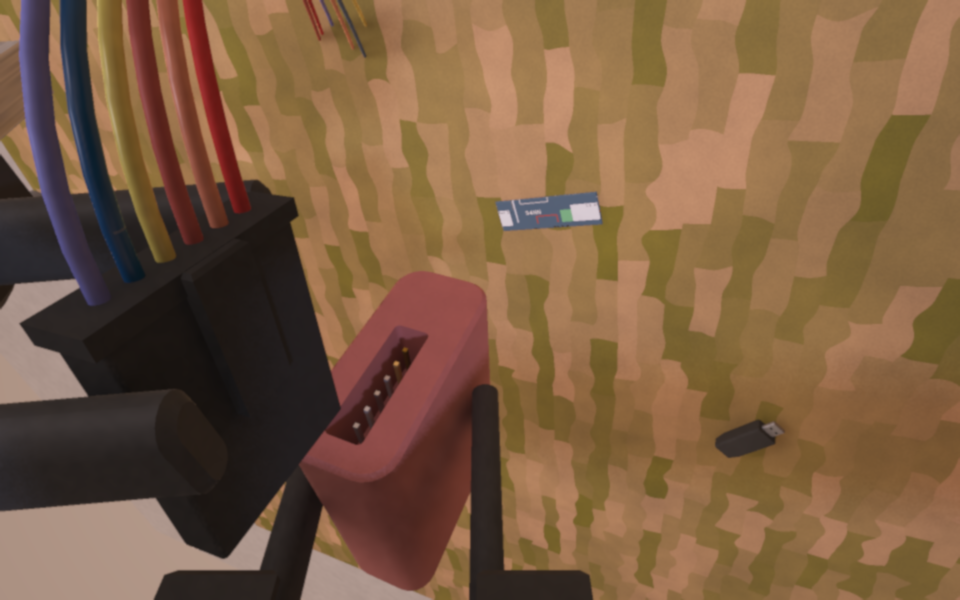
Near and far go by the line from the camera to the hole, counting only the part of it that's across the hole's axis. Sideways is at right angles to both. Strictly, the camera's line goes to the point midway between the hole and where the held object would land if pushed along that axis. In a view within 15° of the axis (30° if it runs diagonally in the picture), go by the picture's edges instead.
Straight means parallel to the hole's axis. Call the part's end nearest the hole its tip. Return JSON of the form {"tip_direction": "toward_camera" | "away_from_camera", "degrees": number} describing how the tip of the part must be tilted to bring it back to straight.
{"tip_direction": "away_from_camera", "degrees": 9}
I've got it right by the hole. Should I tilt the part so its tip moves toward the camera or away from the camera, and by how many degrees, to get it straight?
Tip away from the camera, 9°
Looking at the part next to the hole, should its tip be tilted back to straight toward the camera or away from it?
Its tip should be tilted back away from the camera.
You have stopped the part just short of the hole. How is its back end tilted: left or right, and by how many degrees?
Right, 5°
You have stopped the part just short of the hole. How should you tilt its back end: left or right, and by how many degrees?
Left, 5°
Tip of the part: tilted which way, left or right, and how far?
5° to the left
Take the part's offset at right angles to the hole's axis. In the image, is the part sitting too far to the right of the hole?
No
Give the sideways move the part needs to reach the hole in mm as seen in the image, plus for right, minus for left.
+16.5 mm
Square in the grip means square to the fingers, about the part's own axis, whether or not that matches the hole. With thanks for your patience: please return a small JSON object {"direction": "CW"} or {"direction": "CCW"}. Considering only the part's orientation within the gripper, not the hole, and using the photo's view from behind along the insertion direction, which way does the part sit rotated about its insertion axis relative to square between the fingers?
{"direction": "CW"}
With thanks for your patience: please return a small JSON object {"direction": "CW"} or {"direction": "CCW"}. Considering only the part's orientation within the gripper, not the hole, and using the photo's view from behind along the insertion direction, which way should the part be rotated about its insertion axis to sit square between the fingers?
{"direction": "CCW"}
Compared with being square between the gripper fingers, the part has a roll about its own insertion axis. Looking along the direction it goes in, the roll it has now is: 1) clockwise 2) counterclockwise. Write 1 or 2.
1
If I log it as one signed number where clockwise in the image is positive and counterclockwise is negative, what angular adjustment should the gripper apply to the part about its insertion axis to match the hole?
3°
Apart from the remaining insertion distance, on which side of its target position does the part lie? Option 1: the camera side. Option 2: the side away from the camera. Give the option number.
1
